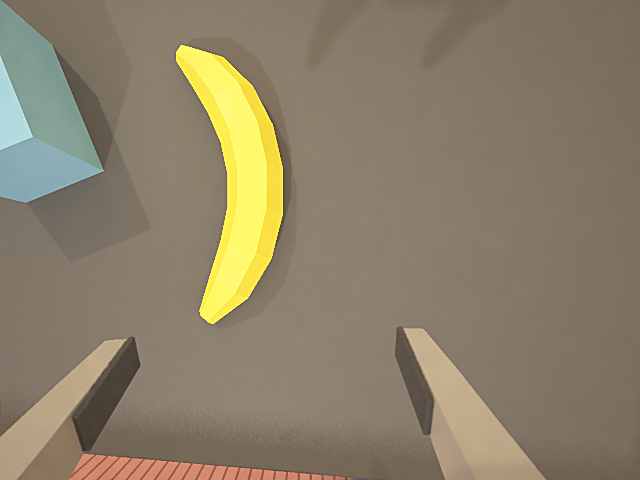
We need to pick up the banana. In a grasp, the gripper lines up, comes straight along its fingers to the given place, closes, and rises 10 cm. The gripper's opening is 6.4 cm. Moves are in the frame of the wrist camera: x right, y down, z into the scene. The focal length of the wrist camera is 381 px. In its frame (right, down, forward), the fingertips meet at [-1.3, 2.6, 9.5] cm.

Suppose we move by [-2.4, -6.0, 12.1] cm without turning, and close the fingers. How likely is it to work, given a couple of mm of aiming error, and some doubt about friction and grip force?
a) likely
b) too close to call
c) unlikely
b

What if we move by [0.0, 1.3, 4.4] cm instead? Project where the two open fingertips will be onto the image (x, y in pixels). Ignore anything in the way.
[196, 350] and [371, 343]

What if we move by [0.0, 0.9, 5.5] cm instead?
[205, 332] and [367, 326]

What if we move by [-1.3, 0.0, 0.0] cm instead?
[87, 350] and [345, 340]

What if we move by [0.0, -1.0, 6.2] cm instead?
[210, 282] and [365, 277]

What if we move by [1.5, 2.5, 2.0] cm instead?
[221, 413] and [432, 404]

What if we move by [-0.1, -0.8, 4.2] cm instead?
[193, 293] and [370, 287]

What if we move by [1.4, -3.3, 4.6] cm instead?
[236, 224] and [409, 219]
